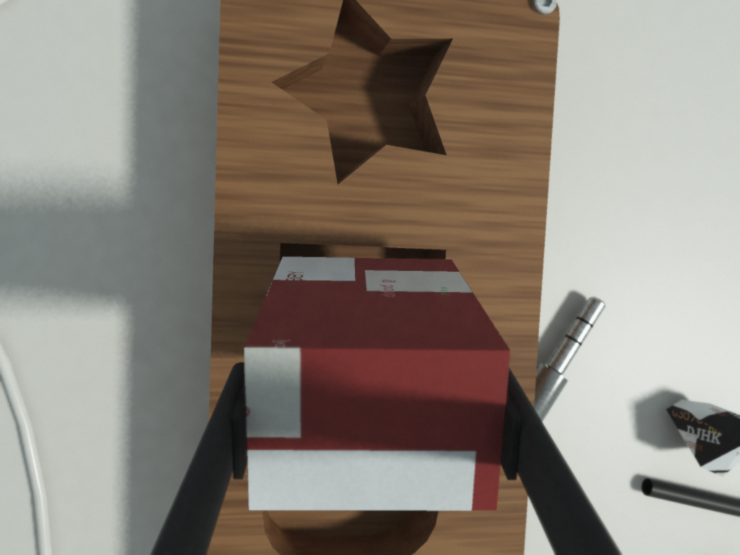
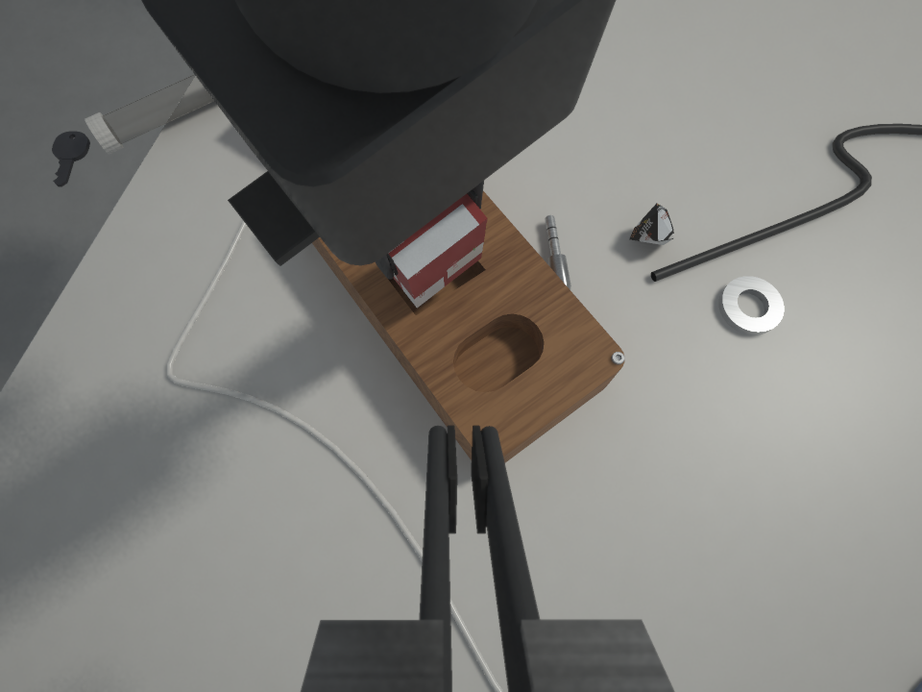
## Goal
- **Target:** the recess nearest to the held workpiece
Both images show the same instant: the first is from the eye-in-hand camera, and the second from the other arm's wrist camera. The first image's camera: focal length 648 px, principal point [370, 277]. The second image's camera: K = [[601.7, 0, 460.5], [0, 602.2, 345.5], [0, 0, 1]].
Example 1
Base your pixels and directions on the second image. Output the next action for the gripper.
Swing the held workpiece's tail end 13° further from the camera, pivoting on its leading end. Turn it 2° clockwise, as seen from its tail end. Then slide it straight in.
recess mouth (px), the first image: [362, 306]
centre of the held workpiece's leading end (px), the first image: [366, 313]
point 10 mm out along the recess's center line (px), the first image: [368, 311]
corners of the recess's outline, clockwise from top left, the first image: [280, 242], [446, 249], [439, 366], [275, 365]
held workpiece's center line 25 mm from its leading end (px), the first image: [369, 348]
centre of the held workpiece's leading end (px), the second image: [431, 261]
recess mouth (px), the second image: [433, 270]
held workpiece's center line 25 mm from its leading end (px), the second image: [429, 247]
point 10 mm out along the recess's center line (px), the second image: [432, 261]
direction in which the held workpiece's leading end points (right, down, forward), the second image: [-0.01, 0.13, 0.99]
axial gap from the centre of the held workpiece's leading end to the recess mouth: 1.17 cm
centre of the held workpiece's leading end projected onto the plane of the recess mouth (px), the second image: [432, 271]
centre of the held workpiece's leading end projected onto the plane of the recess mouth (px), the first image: [359, 308]

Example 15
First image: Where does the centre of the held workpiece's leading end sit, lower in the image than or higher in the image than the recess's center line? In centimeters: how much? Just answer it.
0.04 cm lower

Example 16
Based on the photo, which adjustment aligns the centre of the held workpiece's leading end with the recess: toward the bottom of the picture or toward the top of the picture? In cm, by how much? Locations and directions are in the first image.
0.04 cm up
